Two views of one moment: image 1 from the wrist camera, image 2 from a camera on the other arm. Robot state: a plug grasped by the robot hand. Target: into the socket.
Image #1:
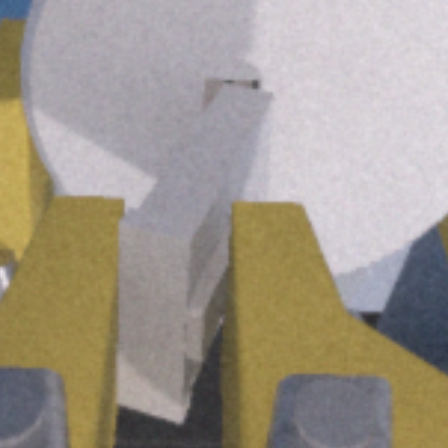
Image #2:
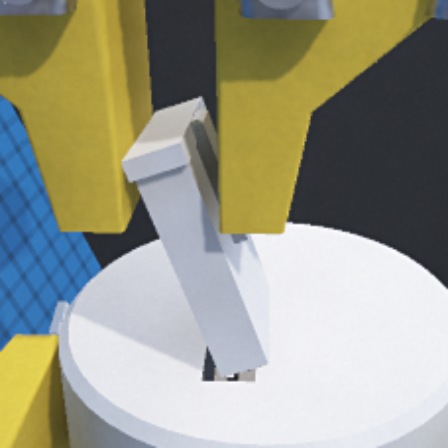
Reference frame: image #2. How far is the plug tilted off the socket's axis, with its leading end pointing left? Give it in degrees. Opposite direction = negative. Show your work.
Leading end at [248, 327]
20 mm back along its center line: [183, 167]
If it were straight, that would be at [248, 157]
The difference has a component of 65.8 px left
At about 10.01 px/mm, that's 65.8 / 10.01 = 6.6 mm
Its back end leans asin(6.6 / 20) = 19° that way, so its leading end points right
Final answer: -19
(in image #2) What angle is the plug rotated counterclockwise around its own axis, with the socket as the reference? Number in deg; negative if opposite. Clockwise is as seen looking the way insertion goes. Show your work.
Across its leading end, its midline runs from [227, 334] to [269, 321]
Matched to the socket, that would run from [227, 334] to [269, 321]
So it's rolled about 0°
Final answer: 0
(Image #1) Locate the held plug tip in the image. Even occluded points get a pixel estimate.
[245, 156]
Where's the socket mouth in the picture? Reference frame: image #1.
[227, 150]
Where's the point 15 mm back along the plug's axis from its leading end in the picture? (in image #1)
[194, 248]
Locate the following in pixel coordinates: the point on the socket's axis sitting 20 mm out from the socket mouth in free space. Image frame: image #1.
[234, 290]
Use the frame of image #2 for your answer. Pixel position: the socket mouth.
[232, 334]
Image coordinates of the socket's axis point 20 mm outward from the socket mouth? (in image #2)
[231, 165]
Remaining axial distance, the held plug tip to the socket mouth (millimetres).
0.9 mm
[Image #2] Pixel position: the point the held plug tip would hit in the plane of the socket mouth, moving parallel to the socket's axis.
[248, 334]
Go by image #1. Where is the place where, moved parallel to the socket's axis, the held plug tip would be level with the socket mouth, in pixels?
[245, 151]
